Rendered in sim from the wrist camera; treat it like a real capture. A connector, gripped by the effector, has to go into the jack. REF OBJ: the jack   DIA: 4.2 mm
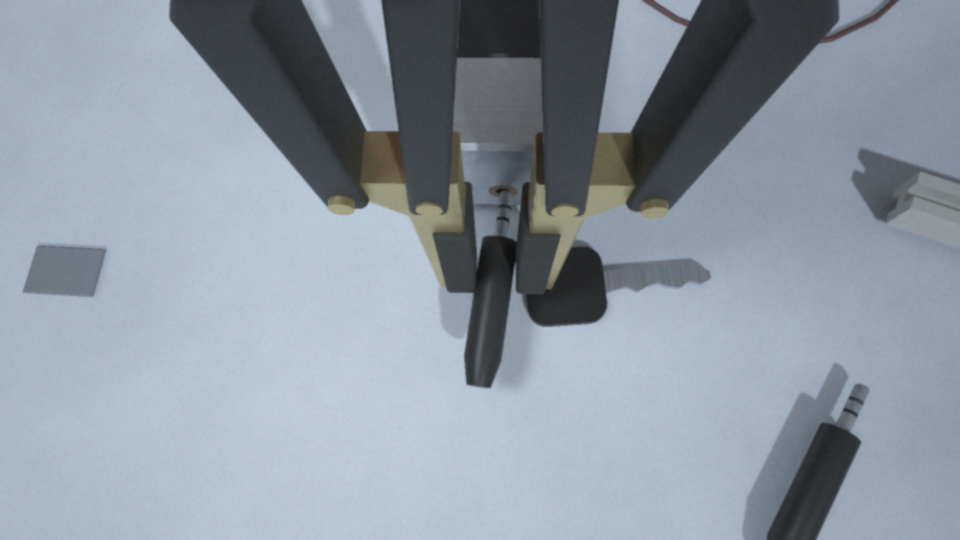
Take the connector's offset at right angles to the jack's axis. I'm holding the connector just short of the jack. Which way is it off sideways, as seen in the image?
Right.
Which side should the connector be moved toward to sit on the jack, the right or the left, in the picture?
left
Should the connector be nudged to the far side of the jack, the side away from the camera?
Yes
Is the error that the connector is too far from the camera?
No
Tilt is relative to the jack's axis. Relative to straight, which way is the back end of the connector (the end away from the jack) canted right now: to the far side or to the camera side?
Far side
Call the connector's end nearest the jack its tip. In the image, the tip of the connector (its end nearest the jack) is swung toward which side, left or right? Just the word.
right
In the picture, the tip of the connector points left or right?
right
